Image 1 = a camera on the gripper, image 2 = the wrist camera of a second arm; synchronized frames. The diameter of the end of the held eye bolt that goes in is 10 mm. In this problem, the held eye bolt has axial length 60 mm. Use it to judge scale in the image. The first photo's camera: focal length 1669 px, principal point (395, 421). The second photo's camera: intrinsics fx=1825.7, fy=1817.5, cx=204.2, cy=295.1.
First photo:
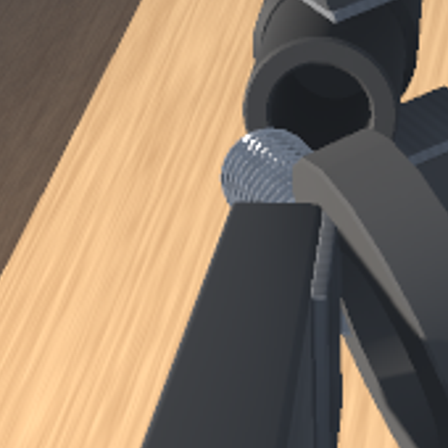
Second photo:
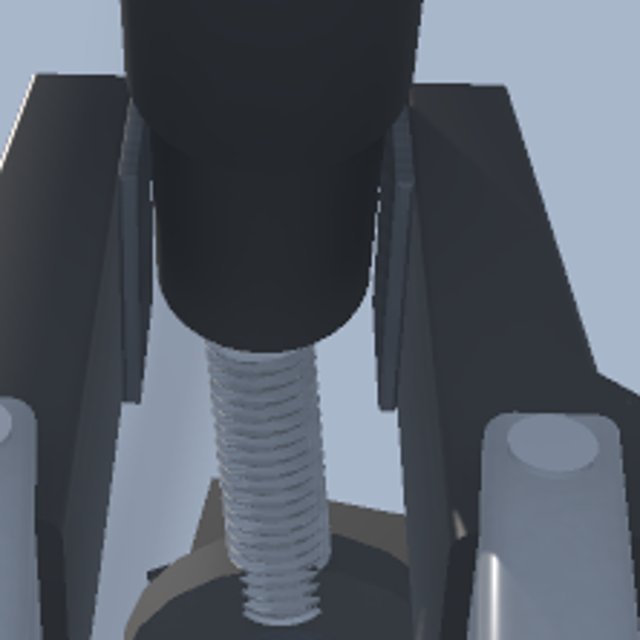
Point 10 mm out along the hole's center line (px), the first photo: (313, 146)
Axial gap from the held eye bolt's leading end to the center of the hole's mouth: 15 mm
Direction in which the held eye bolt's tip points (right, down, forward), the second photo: [-0.09, -0.85, -0.52]
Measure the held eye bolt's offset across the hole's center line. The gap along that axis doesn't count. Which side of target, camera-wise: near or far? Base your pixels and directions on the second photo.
Far.
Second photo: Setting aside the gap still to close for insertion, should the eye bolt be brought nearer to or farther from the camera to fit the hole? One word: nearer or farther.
nearer
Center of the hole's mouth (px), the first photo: (320, 114)
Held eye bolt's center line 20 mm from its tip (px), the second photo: (275, 505)
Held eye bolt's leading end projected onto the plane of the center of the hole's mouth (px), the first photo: (279, 124)
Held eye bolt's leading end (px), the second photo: (258, 326)
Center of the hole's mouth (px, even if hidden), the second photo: (263, 268)
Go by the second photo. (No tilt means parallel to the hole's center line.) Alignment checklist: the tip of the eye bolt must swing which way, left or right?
right
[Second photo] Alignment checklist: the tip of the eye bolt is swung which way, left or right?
left
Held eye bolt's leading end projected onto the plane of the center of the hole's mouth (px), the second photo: (261, 222)
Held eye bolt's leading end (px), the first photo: (265, 173)
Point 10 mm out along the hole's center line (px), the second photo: (261, 339)
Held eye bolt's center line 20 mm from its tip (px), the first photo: (329, 243)
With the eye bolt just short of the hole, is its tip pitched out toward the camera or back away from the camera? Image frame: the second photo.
Back away from the camera
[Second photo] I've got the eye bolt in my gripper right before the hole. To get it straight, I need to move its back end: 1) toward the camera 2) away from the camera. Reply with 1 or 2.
2
